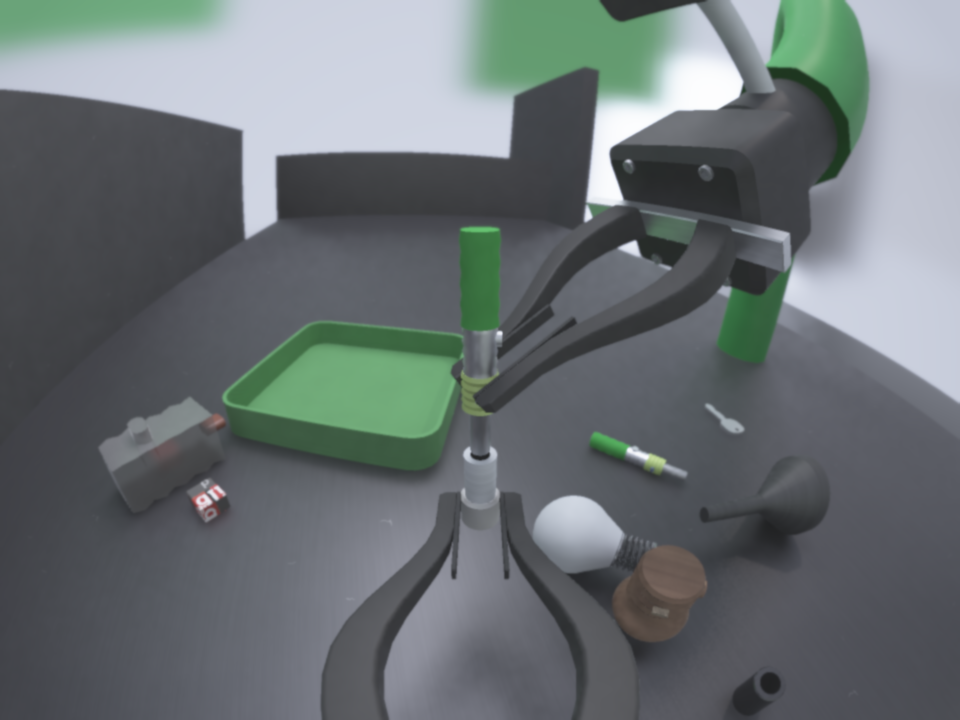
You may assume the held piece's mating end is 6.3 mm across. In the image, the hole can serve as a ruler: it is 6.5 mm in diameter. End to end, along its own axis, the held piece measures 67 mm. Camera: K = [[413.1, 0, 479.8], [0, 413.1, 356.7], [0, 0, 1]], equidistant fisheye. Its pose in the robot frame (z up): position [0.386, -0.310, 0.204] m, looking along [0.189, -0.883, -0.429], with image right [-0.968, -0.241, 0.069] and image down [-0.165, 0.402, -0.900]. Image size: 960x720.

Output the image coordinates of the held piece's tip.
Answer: (480, 449)
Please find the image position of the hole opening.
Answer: (480, 454)
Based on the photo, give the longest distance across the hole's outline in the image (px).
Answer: 21
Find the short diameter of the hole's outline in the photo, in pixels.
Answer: 13
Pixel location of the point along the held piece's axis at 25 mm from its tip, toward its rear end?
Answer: (480, 379)
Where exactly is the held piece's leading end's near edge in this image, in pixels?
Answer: (480, 455)
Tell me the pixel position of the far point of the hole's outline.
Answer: (480, 448)
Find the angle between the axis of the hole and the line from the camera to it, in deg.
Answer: 52
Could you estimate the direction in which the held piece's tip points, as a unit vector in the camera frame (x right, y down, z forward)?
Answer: [0.00, 0.91, 0.42]
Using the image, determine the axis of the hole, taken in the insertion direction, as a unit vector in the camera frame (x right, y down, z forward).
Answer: [0.00, 0.91, 0.42]
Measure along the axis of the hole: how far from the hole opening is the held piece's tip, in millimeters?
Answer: 1.9 mm
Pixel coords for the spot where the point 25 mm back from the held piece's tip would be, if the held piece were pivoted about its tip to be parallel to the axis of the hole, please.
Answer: (480, 379)
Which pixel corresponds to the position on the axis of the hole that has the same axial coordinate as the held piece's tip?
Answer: (480, 449)
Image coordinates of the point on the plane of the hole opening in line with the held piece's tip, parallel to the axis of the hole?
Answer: (480, 454)
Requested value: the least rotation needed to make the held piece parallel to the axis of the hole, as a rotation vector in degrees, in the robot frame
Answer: [0, 0, 0]
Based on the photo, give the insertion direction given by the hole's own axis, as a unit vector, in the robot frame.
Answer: [-0.07, -0.01, -1.00]
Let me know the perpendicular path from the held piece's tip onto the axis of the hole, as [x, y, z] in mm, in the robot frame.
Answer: [-0.1, 0.1, 0.0]
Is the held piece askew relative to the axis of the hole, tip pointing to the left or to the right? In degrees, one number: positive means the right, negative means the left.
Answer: 0
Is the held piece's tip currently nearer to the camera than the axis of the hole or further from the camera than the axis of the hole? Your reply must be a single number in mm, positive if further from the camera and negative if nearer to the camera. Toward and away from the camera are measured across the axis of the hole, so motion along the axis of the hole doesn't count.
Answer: 0.1
